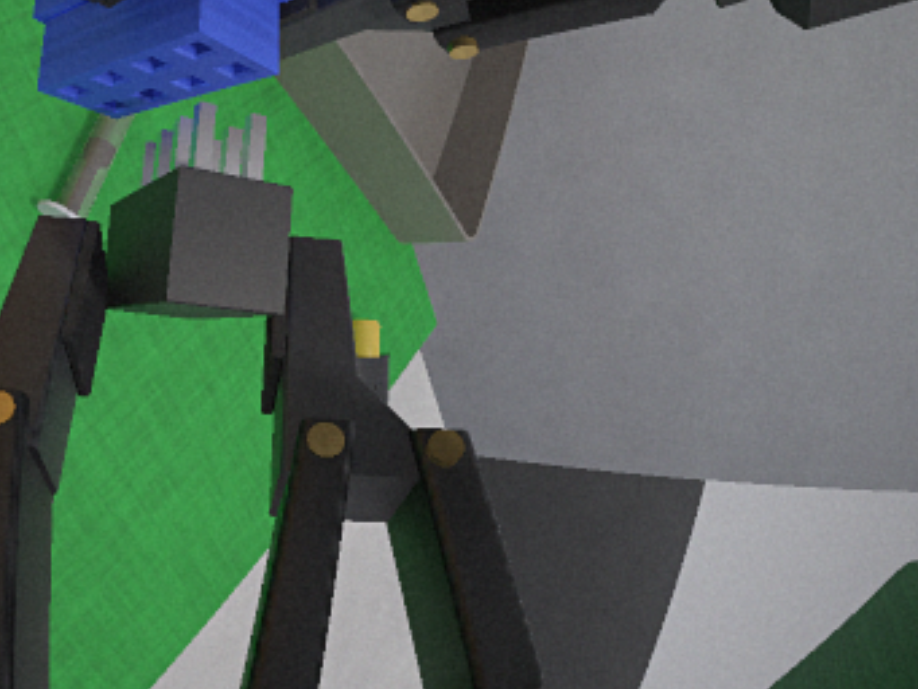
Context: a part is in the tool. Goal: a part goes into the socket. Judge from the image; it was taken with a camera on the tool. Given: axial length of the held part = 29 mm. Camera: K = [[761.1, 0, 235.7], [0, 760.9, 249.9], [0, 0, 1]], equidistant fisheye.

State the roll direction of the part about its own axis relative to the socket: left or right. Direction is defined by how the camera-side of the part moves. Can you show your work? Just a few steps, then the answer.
Across its leading end, its midline runs from [168, 124] to [229, 137]
Matched to the socket, that would run from [176, 121] to [220, 139]
So it's rolled about 26° left
Answer: Left
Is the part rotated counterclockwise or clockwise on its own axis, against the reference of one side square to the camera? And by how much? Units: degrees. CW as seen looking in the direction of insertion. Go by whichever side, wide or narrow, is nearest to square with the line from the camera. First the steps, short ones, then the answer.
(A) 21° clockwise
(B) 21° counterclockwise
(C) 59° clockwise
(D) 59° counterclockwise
Across its leading end, its midline runs from [168, 124] to [229, 137]
Square to the camera, that would run from [166, 127] to [232, 134]
So it's rolled about 21° clockwise
Answer: A
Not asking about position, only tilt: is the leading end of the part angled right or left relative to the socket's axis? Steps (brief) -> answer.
Leading end at [199, 130]
20 mm back along its center line: [187, 256]
If it were straight, that would be at [193, 256]
The difference has a component of 6.6 px left
At about 6.58 px/mm, that's 6.6 / 6.58 = 1.0 mm
Its tail end leans asin(1.0 / 20) = 3° that way, so its leading end points right
Answer: Right
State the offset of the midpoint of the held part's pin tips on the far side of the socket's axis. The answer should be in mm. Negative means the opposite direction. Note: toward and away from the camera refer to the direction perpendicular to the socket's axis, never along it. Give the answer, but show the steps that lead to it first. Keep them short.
Leading end at [199, 130], socket at [151, 81]
Gap along the axis ≈ 2.6 mm
Pushed straight in, it lands at [200, 115]
Its miss has a component of 31.3 px to the far side
Scale that way ≈ 2.36 px/mm
Offset = 31.3 / 2.36 = 13.3 mm
Answer: 13.3
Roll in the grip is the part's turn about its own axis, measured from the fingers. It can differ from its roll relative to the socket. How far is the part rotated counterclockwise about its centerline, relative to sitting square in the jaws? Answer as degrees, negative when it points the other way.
-25
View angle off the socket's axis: 68°
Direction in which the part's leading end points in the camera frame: [0.08, -0.99, 0.15]
